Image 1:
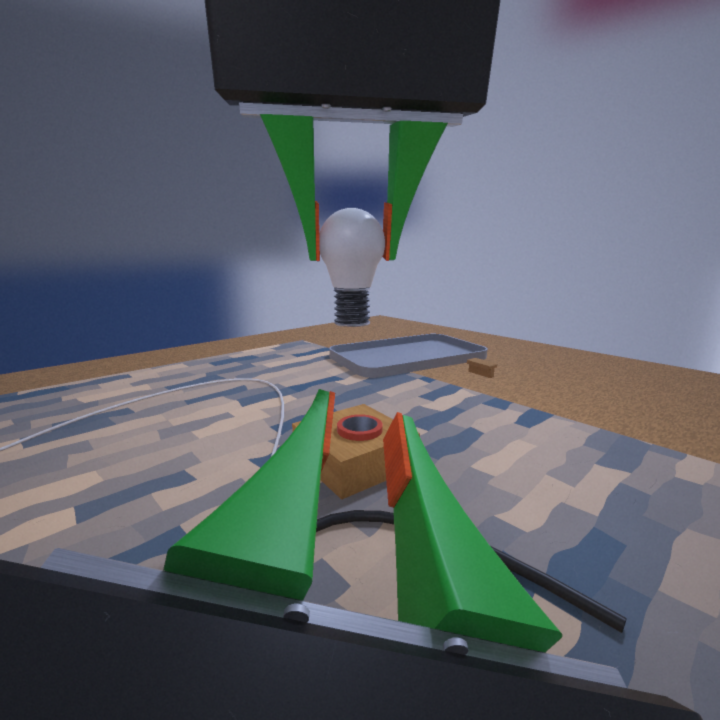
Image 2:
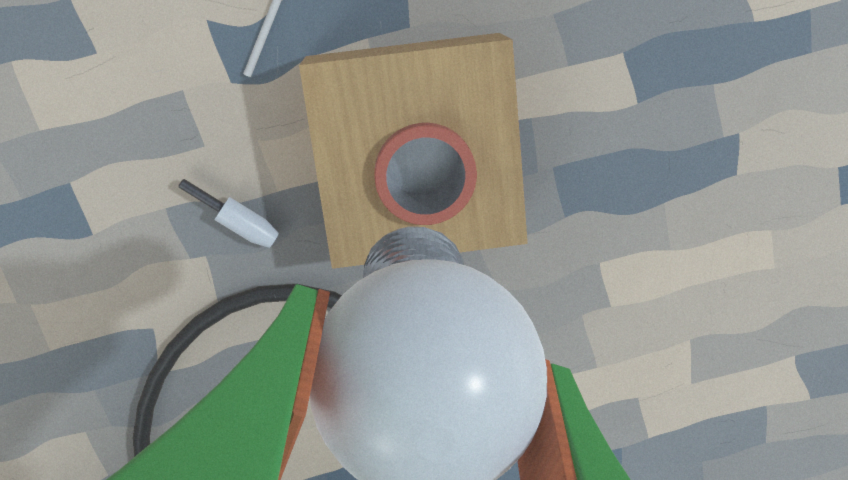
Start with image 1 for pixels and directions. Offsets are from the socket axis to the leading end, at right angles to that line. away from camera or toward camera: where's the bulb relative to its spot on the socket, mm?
toward camera, 7.7 mm
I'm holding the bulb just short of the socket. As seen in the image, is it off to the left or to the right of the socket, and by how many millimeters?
To the left, 5.3 mm
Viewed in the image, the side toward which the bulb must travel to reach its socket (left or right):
Right
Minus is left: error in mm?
-5.3 mm
